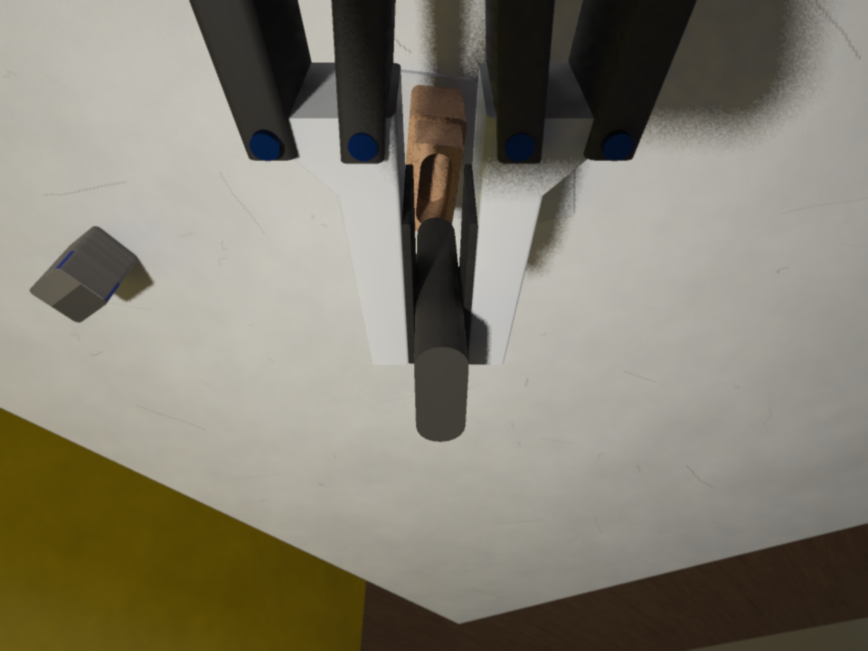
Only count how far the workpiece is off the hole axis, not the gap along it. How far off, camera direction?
0.8 mm too far from the camera.
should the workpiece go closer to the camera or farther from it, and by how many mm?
closer to the camera, 0.8 mm
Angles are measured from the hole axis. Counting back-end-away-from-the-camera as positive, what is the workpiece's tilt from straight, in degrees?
-5 degrees
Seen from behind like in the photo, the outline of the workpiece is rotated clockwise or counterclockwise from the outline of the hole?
counterclockwise
